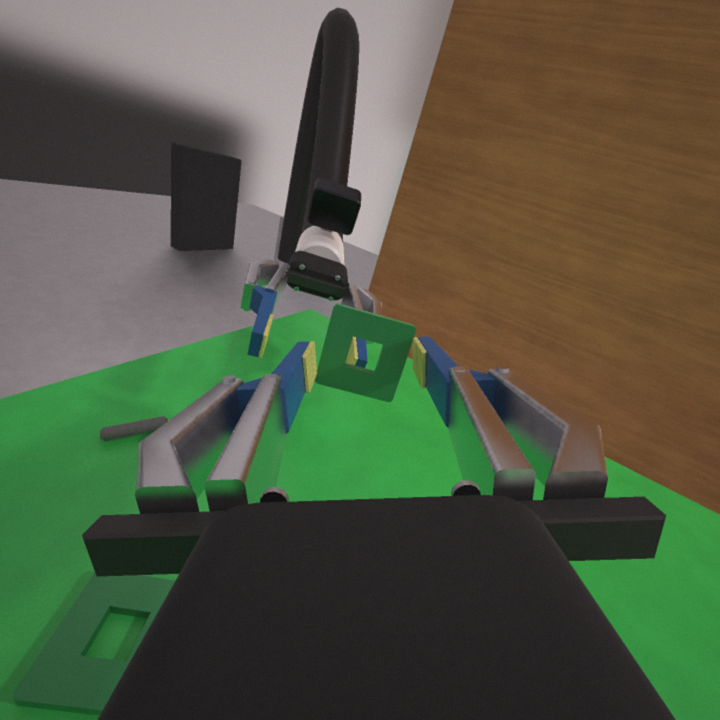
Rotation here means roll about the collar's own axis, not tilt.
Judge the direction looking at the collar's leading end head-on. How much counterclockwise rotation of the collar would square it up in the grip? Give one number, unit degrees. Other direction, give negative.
-18
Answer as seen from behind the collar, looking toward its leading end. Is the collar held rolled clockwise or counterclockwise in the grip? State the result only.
Clockwise
